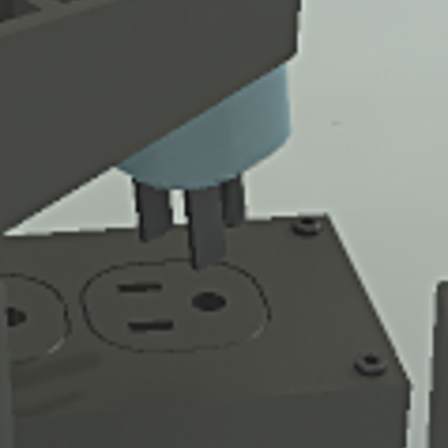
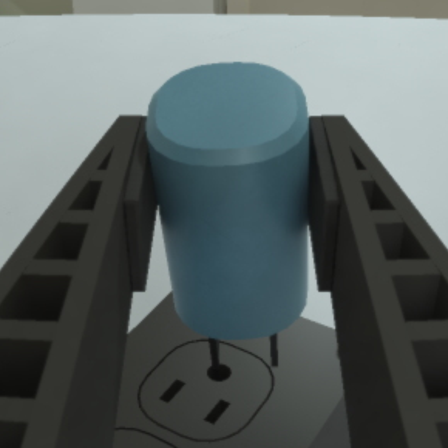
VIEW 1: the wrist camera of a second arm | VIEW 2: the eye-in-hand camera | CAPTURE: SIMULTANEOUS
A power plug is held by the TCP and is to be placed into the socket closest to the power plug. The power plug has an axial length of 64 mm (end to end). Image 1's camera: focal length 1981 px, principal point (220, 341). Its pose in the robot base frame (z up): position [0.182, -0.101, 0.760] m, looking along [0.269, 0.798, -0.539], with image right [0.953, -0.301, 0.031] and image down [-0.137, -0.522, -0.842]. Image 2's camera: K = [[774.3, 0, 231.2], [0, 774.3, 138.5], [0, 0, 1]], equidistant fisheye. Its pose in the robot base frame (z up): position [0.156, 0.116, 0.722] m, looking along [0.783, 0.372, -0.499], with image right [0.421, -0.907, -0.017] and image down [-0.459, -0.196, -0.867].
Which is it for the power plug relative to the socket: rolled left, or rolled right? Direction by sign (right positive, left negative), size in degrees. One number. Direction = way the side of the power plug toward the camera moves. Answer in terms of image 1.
+31

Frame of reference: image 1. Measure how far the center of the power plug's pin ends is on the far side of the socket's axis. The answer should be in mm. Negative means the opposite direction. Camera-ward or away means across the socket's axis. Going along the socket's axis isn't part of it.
-8.1

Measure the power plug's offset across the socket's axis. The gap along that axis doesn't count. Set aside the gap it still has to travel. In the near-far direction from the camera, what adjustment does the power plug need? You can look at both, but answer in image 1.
Move it farther from the camera.

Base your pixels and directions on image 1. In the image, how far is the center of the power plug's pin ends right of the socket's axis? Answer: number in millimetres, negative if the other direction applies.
+5.0

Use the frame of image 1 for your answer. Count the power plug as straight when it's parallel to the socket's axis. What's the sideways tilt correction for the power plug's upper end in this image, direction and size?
Right, 7°

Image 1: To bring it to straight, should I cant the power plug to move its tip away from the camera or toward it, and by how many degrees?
Tip toward the camera, 3°

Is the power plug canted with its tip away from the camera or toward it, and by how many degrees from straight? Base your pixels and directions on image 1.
Tip away from the camera, 3°

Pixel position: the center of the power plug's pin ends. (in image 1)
(206, 236)

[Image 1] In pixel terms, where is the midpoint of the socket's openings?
(174, 304)

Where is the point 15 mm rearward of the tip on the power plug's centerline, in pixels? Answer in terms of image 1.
(197, 156)

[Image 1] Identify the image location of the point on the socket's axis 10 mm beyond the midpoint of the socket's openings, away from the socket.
(176, 253)

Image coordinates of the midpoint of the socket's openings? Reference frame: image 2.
(206, 387)

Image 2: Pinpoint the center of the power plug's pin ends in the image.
(244, 339)

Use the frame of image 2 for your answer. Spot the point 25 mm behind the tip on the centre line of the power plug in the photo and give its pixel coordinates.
(238, 262)

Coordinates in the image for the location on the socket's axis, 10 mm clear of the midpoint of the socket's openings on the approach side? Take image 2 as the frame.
(204, 359)

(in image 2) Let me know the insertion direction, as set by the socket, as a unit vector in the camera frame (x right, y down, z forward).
[0.02, 0.87, 0.50]

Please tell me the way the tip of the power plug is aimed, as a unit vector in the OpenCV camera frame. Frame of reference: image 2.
[0.06, 0.80, 0.60]

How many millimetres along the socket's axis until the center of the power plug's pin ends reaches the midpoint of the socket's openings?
18.2 mm

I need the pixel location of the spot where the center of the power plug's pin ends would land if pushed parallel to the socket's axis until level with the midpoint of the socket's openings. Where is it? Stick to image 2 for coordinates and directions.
(245, 392)

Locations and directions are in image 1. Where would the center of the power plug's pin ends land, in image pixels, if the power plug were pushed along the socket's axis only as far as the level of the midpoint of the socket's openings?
(203, 330)

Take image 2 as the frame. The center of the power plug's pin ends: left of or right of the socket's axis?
Right

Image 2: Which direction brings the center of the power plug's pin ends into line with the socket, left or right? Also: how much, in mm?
9.3 mm left
